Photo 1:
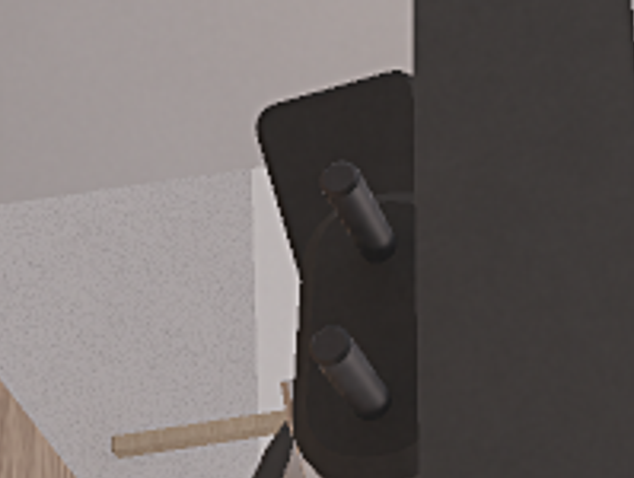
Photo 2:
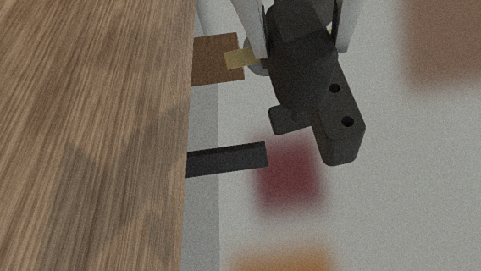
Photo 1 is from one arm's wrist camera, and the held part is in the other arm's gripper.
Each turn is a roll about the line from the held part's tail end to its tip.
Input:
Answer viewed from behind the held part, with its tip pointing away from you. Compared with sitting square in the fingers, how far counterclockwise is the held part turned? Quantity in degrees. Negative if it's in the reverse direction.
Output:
14
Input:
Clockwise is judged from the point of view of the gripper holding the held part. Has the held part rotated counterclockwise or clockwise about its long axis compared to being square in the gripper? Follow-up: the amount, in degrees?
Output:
Counterclockwise, 14 degrees
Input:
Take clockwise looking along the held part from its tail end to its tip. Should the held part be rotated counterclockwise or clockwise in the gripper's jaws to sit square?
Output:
Clockwise
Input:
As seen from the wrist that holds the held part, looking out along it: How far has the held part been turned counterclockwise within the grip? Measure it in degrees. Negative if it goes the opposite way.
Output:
14
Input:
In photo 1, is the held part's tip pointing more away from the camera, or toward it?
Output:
Toward
